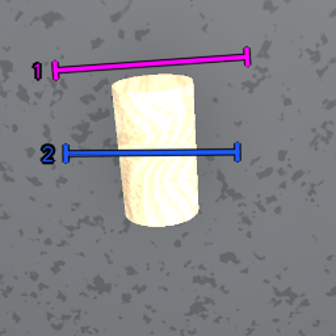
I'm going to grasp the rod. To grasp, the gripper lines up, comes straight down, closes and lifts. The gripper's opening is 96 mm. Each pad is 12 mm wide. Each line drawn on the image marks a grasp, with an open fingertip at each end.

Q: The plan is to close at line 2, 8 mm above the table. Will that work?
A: Yes.
